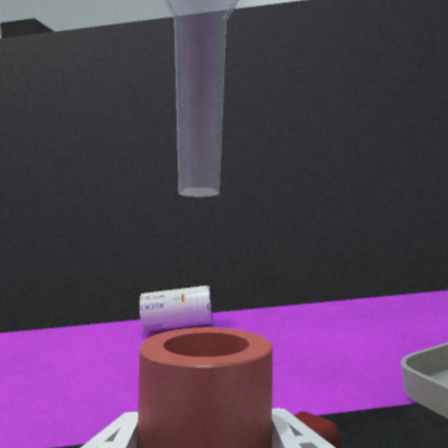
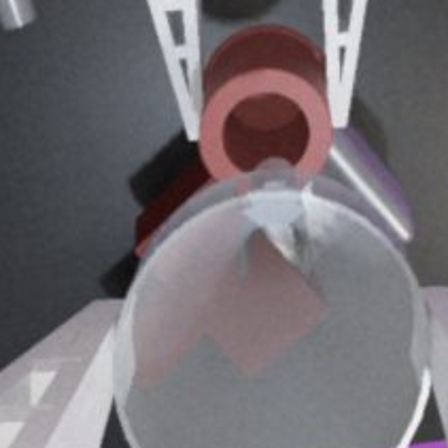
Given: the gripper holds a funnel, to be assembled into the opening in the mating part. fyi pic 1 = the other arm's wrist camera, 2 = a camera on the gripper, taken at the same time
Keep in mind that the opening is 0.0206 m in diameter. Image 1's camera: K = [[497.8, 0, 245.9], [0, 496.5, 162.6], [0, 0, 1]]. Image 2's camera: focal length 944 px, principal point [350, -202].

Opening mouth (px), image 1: [206, 343]
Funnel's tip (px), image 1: [199, 193]
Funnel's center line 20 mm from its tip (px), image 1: [199, 107]
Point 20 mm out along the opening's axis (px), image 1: [207, 259]
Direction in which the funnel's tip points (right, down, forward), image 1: [-0.02, 1.00, 0.09]
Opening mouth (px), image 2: [265, 135]
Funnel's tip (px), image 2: [274, 182]
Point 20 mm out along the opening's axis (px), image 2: [265, 173]
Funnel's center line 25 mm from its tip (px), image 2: [274, 225]
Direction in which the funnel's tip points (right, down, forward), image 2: [-0.08, 0.12, 0.99]
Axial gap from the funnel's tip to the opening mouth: 35.9 mm
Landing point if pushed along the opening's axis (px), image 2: [274, 112]
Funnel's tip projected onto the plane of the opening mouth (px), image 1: [196, 350]
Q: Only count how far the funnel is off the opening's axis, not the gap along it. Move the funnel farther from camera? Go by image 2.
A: Yes
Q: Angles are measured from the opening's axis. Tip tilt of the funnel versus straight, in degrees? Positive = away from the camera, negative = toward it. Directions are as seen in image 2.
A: +10°
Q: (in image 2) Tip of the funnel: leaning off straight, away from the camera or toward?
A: Away
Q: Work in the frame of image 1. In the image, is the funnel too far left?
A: Yes
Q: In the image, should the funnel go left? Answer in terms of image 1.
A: No
